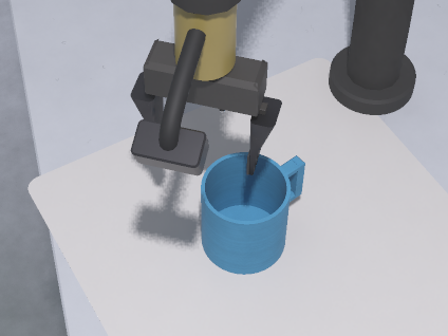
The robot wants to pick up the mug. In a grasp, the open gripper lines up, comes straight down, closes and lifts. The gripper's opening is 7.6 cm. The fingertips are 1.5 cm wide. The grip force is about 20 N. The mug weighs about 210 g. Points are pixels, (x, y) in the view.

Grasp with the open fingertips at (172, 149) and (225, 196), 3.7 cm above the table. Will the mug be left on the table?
No
